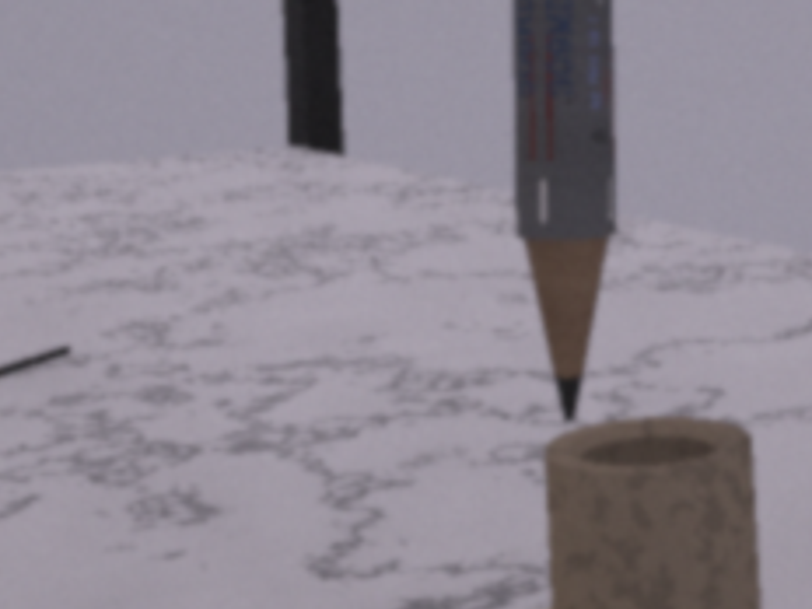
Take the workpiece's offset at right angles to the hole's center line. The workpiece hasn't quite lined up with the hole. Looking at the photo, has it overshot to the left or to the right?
It has overshot to the left.
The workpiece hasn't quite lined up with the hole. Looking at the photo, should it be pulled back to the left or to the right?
It should be pulled back to the right.
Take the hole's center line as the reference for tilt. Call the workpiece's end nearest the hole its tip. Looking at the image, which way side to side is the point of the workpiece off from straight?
Left
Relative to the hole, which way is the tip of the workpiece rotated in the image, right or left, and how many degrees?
Left, 2 degrees
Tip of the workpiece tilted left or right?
Left
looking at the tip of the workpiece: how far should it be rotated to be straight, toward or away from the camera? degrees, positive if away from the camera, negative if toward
+3°
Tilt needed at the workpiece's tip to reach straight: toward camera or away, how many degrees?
Away, 3°
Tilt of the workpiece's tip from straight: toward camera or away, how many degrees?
Toward, 3°
